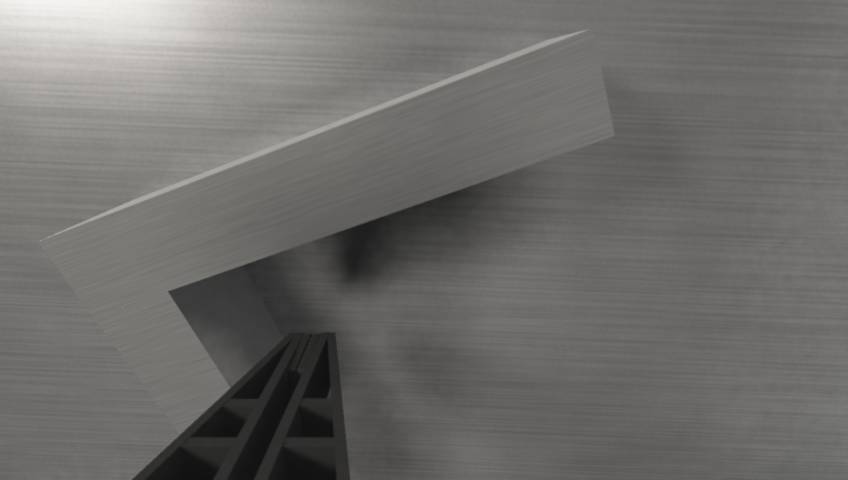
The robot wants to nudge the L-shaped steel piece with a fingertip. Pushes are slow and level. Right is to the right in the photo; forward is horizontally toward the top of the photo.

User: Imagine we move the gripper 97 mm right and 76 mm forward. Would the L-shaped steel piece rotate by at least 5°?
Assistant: No.

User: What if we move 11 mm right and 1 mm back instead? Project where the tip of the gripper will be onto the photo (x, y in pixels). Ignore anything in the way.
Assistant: [356, 355]
